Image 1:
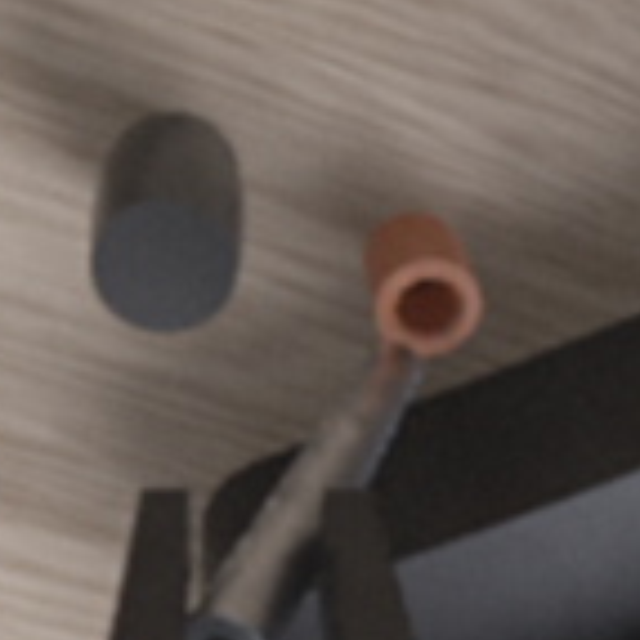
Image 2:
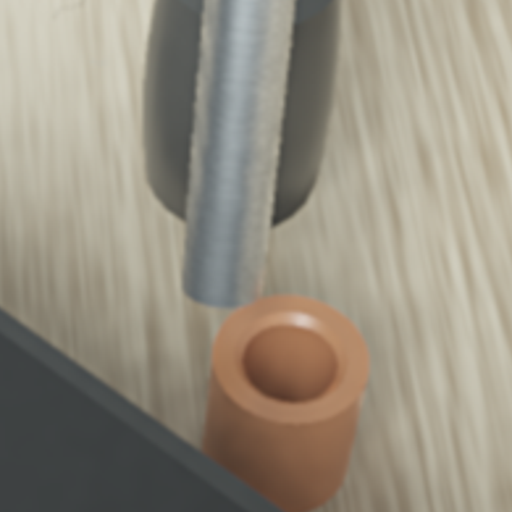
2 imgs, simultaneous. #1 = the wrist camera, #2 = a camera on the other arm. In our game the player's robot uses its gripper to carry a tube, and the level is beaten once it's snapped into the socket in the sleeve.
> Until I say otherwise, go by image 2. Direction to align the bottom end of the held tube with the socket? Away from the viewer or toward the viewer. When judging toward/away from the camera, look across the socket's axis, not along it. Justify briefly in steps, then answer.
Image 2: tip at [221, 287], socket at [291, 357]
Image 1: tip at [392, 367], socket at [427, 308]
Let g be the gap along the axis, d the offset away from image 2's camera, and s the offset to the right in image 2
s ≈ -9.7 mm
In image 2 it looks 7.1 mm out along the axis: 0.59 g + 0.81 d + 0.02 s = 7.1
In image 1 it looks 7.9 mm out along the axis: 0.5 g - 0.71 d - 0.5 s = 7.9
Solving: g = 9.3 mm, d = 2.2 mm
So: Toward

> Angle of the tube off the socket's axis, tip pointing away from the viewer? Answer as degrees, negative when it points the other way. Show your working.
If it were straight, the tube would be seen about 38° from end-on
It's seen about 60° from end-on
Its back end leans 60 - 38 = 22° away from the viewer, so its tip points toward the viewer
So: -22

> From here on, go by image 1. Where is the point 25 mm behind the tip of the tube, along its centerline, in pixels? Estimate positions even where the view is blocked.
[363, 417]

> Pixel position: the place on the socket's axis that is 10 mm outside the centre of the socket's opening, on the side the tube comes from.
[436, 335]

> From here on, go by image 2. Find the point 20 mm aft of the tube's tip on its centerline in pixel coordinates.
[235, 140]

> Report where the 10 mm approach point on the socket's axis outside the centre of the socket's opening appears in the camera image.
[298, 309]

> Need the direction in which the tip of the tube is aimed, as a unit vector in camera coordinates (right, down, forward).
[-0.08, 0.86, 0.50]

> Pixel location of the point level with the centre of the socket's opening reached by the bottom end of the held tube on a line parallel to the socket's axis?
[216, 332]

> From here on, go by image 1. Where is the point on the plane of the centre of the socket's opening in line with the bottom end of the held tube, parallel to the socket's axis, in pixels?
[386, 341]

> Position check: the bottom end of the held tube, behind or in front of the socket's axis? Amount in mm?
Behind, 4.1 mm

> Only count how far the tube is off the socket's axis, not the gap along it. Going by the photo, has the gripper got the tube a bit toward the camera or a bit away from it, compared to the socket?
A bit away from the camera, 4.1 mm.

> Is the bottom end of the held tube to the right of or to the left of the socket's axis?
Left

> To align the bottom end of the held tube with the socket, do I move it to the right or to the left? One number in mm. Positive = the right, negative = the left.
9.0
